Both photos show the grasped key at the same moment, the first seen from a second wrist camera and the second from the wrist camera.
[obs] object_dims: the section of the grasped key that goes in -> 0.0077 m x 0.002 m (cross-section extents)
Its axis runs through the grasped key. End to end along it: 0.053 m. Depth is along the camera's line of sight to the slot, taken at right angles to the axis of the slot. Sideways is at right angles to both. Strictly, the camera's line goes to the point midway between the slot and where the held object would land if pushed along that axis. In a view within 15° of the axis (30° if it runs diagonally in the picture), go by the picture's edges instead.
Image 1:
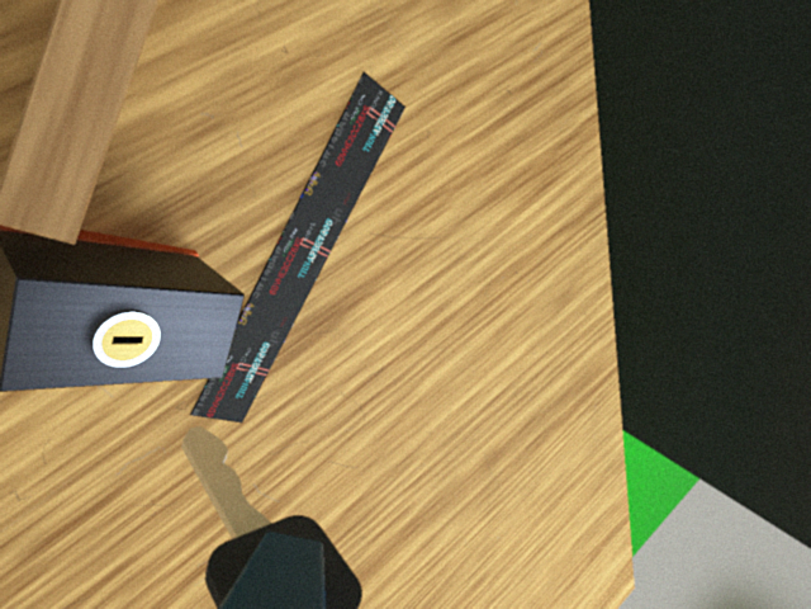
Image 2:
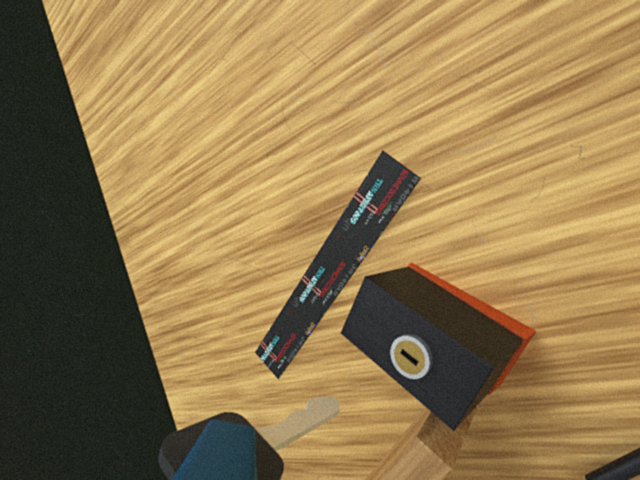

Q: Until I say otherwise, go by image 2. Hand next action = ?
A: Tilt the grasped key's rear end 5 degrees further from the camera, pivoting on its tip. Turn it 6 degrees clockwise, as seen from its rear end. Then push it straight in.
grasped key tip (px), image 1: (194, 430)
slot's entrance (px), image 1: (128, 340)
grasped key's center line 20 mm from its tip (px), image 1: (232, 493)
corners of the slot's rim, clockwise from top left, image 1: (113, 336), (144, 336), (142, 344), (111, 344)
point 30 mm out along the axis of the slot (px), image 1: (166, 392)
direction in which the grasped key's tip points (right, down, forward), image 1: [-0.64, -0.47, 0.61]
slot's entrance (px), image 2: (409, 357)
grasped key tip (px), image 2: (335, 401)
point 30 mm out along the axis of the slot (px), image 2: (366, 382)
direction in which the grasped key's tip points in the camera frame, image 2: [0.62, 0.02, 0.78]
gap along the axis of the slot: 47 mm
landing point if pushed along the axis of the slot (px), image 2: (409, 357)
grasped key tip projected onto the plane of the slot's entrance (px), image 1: (127, 340)
